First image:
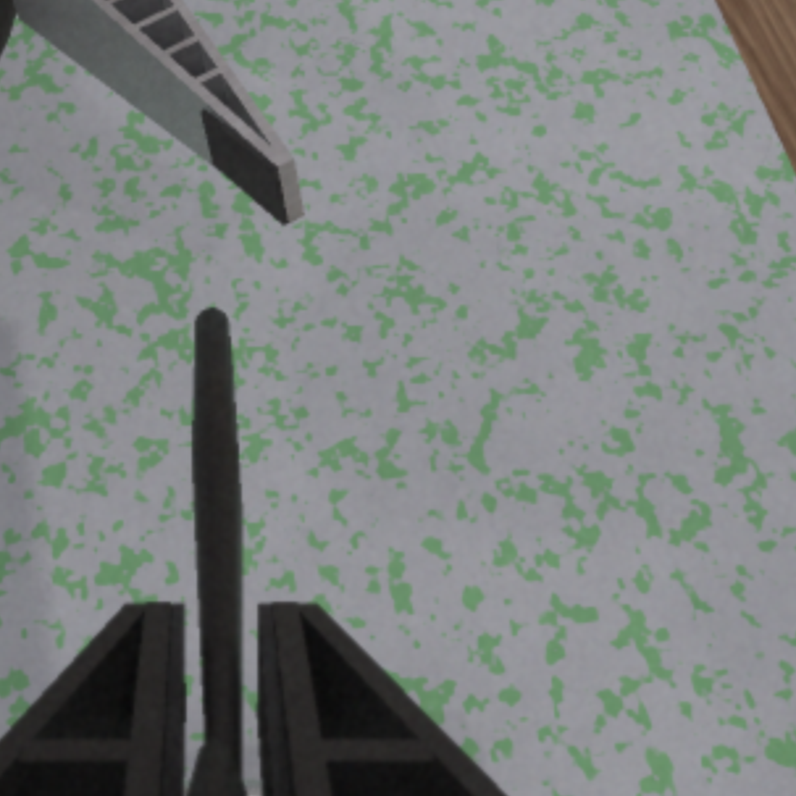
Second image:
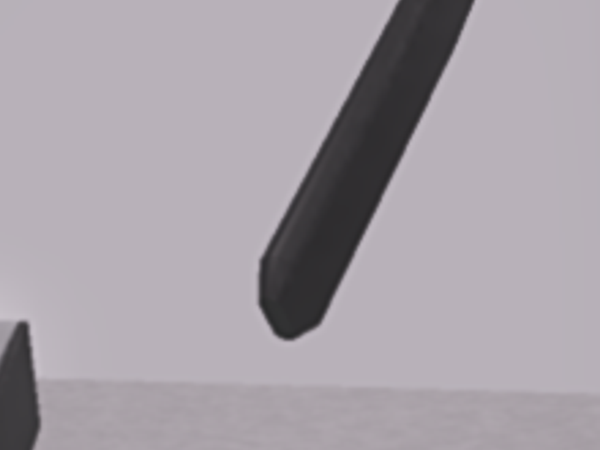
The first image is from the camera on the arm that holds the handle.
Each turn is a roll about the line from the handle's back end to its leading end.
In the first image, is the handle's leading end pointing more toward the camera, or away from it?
away
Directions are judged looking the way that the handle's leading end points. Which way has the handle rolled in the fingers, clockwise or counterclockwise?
counterclockwise
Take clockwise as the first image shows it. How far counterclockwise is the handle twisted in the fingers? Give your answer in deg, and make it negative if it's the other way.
+5
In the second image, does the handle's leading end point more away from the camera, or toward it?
toward
